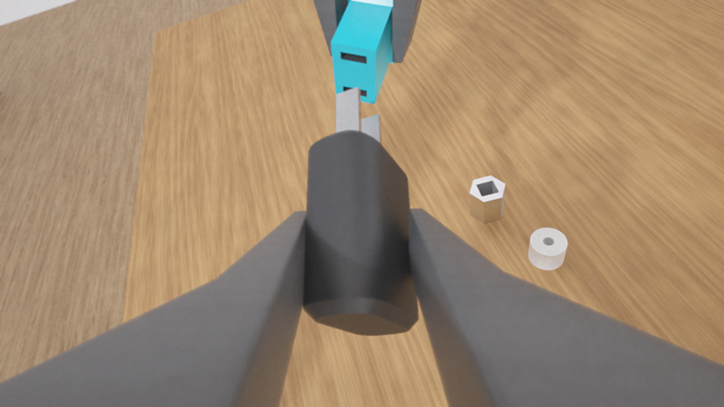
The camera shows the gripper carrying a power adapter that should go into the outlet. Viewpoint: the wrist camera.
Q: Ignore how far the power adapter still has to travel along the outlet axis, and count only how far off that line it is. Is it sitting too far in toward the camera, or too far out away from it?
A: Too far in toward the camera

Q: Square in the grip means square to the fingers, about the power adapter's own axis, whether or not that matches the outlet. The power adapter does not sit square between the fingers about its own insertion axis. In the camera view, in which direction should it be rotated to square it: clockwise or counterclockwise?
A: Clockwise

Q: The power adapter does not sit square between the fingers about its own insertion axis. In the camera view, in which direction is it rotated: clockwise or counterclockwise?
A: Counterclockwise

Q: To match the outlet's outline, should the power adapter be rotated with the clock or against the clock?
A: with

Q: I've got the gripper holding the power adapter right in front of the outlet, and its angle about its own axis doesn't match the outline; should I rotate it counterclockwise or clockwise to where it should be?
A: Rotate it 25° clockwise.

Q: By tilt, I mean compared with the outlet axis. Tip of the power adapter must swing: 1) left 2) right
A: 2

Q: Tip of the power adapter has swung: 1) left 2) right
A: 1

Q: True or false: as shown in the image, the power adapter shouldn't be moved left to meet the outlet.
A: False
